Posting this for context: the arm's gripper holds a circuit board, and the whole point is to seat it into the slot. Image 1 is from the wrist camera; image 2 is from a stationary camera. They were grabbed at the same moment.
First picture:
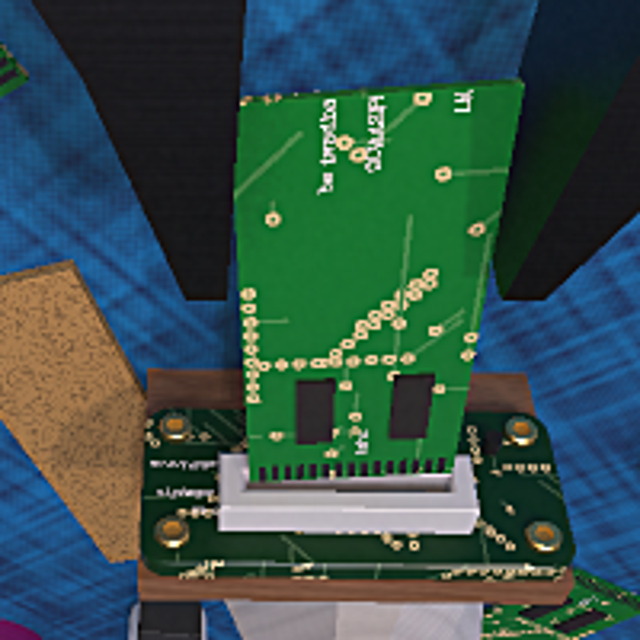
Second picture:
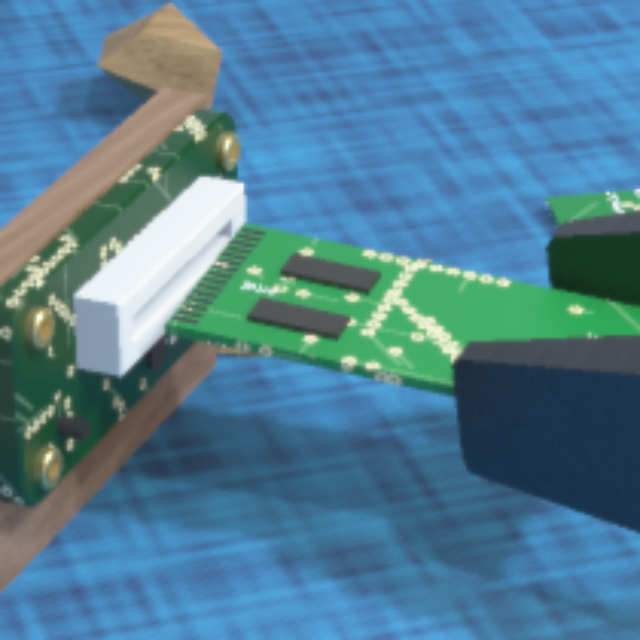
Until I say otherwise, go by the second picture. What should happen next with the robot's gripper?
Tilt the circuit board's rear end 2.1 degrees up in the image and 6.3 degrees towards the camera, pivoting on its tip. Move the circuit board 0.6 mm down in the image. Then push it straight in.
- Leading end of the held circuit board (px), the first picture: (349, 474)
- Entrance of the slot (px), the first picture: (347, 481)
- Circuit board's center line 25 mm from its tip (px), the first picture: (357, 363)
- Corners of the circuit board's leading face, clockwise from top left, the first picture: (249, 475), (450, 465), (452, 473), (249, 483)
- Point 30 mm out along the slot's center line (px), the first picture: (374, 360)
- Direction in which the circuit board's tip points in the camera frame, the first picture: [0.08, 0.65, 0.76]
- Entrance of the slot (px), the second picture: (186, 277)
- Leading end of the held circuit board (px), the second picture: (204, 276)
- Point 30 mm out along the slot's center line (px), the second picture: (384, 312)
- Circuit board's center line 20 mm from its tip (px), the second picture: (340, 305)
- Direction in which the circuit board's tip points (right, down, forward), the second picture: [-0.97, -0.21, 0.14]
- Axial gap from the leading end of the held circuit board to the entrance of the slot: 2.9 mm
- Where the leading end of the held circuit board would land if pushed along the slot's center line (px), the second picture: (186, 273)
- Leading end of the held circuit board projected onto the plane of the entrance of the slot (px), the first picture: (347, 484)

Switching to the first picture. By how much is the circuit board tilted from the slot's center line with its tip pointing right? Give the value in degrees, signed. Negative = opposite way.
5.6

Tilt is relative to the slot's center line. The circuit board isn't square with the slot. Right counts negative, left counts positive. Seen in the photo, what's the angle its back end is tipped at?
5.6°
